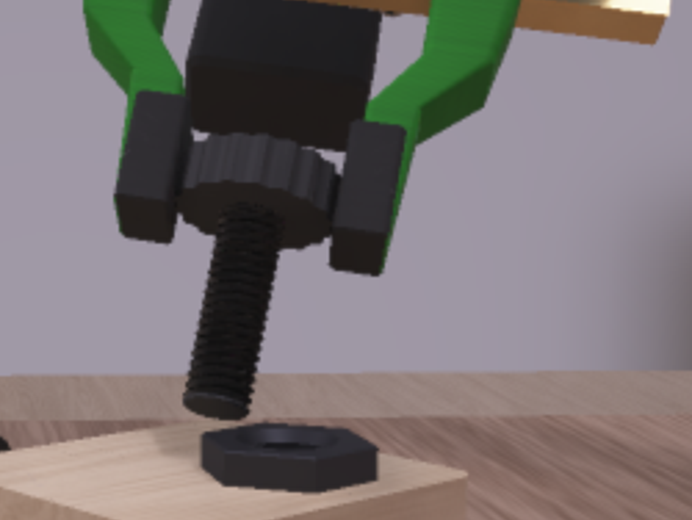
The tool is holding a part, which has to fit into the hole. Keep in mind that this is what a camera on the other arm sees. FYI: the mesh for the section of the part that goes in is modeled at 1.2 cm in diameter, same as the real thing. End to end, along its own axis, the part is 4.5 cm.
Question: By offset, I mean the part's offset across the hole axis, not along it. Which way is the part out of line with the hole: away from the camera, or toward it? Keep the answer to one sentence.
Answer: It is out of line away from the camera.

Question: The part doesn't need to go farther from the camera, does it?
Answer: No, it doesn't.

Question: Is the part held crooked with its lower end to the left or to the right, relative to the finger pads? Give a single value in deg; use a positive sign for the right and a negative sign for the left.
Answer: 0

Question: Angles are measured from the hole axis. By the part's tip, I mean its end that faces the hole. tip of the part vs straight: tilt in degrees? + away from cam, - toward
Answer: -28°

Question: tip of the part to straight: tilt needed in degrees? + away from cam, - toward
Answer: +28°

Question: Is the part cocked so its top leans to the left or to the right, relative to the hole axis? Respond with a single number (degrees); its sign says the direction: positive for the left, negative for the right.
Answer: -9

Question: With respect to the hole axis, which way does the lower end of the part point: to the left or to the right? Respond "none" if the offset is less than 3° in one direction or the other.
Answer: Left
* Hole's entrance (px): [288, 438]
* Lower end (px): [215, 409]
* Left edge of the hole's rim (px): [247, 437]
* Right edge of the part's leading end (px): [248, 415]
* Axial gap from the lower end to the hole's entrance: 2.8 mm
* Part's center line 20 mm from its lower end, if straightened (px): [217, 293]
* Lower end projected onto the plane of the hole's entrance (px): [214, 425]
